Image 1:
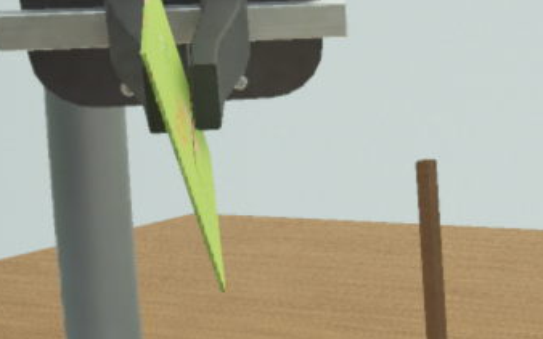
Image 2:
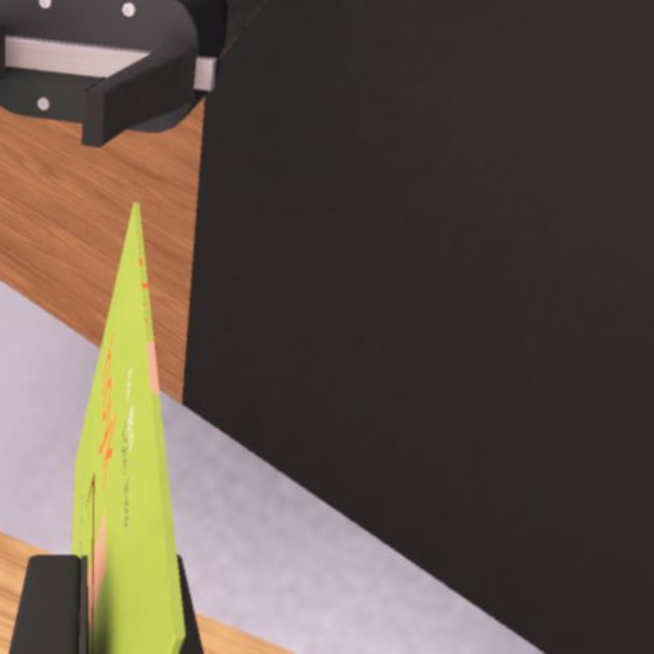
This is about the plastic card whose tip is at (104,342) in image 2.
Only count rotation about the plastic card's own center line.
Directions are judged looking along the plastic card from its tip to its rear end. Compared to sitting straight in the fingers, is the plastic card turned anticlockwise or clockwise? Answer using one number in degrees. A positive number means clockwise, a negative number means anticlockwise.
-11.4
